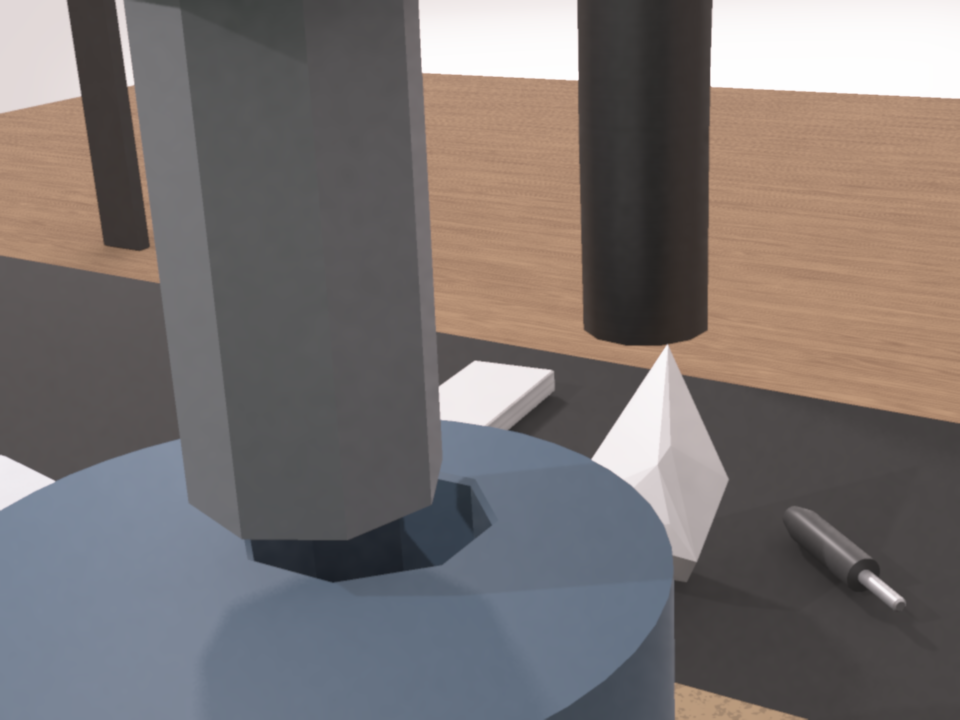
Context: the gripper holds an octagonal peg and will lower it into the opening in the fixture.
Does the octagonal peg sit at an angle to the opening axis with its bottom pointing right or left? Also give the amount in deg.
Left, 0.8°
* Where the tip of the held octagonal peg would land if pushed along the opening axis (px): (325, 546)
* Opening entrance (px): (367, 517)
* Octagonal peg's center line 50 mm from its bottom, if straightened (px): (286, 171)
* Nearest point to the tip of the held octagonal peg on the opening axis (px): (361, 453)
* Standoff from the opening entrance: 11.7 mm
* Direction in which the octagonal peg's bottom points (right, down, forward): [0.04, 0.93, 0.37]

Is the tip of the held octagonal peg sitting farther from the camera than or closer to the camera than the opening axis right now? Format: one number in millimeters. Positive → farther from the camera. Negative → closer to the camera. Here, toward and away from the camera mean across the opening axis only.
-8.9
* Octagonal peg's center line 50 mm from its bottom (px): (291, 173)
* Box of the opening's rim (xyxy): [247, 466, 488, 576]
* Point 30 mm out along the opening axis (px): (351, 349)
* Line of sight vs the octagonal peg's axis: 63.5°

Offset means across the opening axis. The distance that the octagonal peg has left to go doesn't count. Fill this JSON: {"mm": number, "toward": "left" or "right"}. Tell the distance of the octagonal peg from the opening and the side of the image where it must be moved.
{"mm": 7.2, "toward": "right"}

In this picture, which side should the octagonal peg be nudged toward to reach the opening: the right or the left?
It should be nudged toward the right.
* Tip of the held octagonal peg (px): (318, 480)

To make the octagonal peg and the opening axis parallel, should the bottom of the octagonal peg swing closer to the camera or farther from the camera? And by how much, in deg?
Closer, 2.1°

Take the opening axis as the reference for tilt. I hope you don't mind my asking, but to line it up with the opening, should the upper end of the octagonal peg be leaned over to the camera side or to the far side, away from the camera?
Far side
